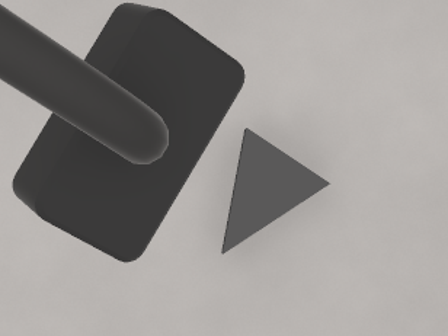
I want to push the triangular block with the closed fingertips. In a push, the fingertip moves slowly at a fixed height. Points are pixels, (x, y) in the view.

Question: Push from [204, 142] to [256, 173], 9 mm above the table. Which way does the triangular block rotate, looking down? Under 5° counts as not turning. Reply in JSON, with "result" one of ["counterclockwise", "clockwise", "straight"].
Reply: {"result": "clockwise"}
